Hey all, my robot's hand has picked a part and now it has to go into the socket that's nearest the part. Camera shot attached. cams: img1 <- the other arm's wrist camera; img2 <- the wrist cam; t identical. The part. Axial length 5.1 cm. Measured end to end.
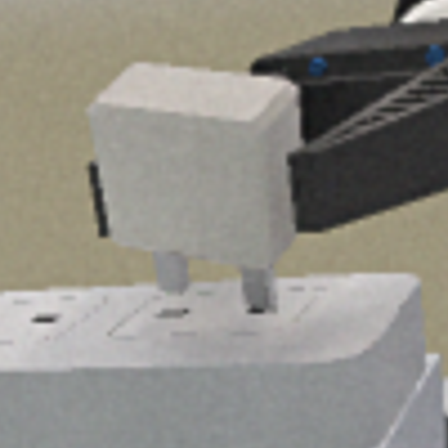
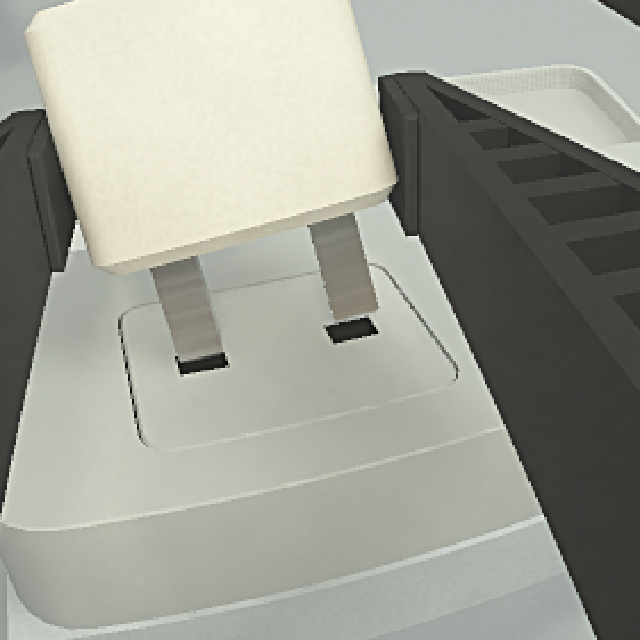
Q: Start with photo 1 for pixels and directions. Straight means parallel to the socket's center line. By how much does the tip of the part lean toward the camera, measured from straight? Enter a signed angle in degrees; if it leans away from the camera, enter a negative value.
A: -20°
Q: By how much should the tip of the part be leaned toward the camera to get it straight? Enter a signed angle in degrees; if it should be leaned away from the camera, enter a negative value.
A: 20°
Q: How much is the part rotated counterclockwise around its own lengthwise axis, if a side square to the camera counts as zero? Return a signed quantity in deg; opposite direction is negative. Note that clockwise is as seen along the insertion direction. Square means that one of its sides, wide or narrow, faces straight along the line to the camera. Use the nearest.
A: -30
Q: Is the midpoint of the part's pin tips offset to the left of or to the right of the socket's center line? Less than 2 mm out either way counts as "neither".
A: neither
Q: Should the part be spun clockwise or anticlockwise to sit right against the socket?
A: anticlockwise
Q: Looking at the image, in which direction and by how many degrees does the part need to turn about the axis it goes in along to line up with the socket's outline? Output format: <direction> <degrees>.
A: counterclockwise 9
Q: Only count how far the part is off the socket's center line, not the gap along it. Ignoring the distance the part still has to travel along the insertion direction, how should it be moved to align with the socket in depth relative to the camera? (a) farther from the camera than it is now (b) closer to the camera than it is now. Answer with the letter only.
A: b
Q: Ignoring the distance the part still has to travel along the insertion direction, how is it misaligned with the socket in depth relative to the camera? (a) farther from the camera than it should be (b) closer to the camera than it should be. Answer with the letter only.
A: a
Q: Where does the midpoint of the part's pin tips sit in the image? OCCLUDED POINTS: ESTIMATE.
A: [217, 297]
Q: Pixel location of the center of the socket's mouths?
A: [217, 311]
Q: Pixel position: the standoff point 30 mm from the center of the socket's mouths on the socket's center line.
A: [199, 180]
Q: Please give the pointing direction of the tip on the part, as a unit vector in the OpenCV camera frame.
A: [0.13, 0.74, 0.67]
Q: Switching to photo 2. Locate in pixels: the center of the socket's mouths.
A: [277, 346]
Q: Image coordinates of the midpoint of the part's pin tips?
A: [279, 335]
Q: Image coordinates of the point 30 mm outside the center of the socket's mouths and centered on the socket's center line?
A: [262, 155]
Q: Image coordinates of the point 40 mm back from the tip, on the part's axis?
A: [199, 57]
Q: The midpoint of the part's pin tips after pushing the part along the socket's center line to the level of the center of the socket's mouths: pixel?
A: [280, 351]
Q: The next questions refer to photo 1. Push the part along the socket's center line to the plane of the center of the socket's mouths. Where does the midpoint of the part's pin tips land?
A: [219, 309]
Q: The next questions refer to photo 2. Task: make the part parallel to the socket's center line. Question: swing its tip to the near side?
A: no
